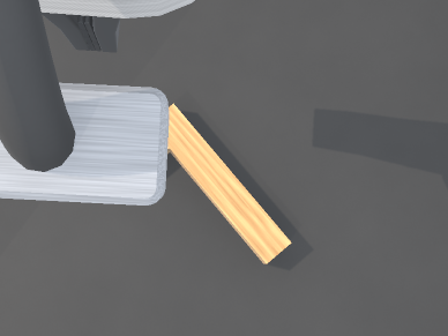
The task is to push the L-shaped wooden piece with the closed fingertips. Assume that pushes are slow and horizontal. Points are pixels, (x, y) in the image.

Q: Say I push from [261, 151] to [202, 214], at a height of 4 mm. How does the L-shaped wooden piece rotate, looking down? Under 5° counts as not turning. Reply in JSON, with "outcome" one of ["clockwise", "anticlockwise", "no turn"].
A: {"outcome": "clockwise"}
